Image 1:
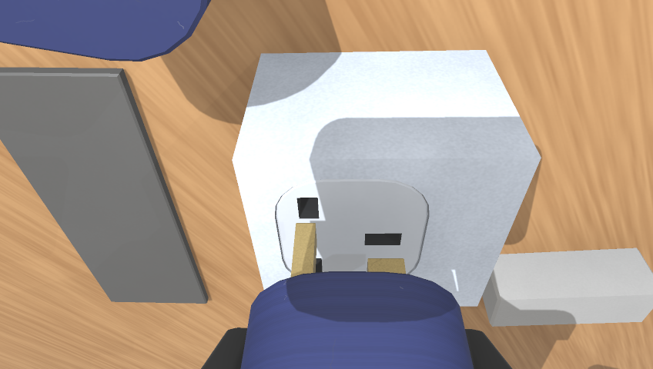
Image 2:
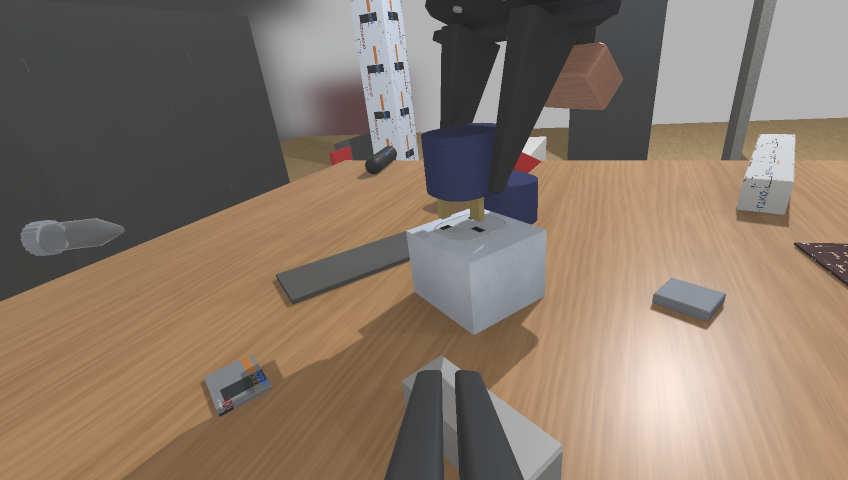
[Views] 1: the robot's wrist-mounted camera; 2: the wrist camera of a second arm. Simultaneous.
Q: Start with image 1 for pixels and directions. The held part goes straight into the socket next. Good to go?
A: Yes. It's lined up and straight, so push it straight in.
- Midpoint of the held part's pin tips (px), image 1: (351, 262)
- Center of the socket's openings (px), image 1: (351, 239)
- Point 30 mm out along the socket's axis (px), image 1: (354, 367)
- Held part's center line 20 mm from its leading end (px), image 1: (353, 348)
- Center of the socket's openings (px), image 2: (469, 226)
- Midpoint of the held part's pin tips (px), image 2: (469, 216)
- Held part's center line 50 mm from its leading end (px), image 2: (463, 129)
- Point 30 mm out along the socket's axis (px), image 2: (466, 177)
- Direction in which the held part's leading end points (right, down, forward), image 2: [0.11, 0.91, 0.41]
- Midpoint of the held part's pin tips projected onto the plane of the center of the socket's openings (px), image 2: (469, 226)
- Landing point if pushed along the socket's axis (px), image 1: (351, 239)
